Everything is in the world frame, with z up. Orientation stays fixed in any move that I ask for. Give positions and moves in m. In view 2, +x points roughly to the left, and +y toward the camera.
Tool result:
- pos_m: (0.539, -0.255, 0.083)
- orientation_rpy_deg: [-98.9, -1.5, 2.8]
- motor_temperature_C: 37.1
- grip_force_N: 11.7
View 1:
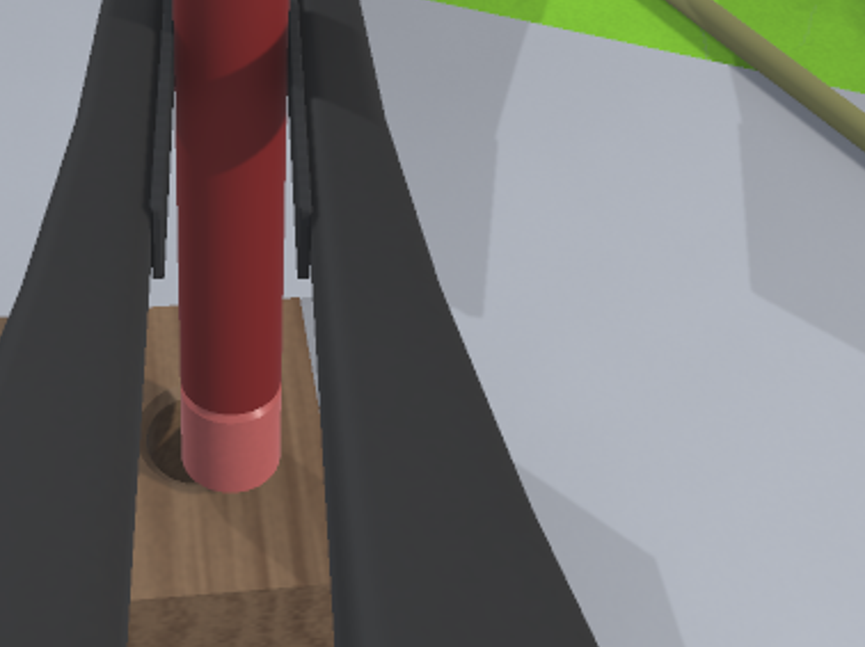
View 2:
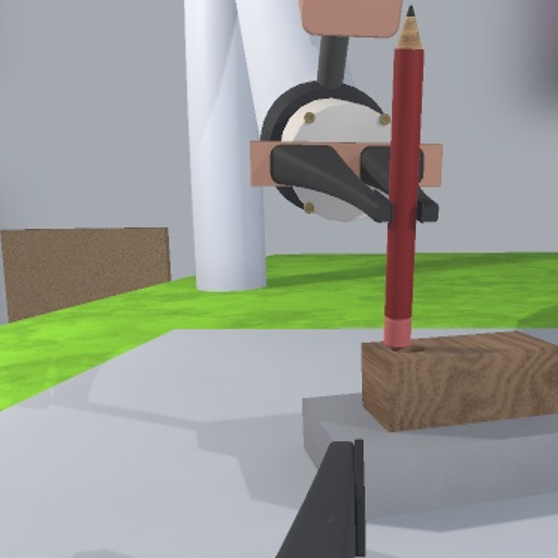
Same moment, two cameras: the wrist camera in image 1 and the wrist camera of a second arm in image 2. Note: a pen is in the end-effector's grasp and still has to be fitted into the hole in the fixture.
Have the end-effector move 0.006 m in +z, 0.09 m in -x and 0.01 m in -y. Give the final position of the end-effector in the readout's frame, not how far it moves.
(0.449, -0.265, 0.089)
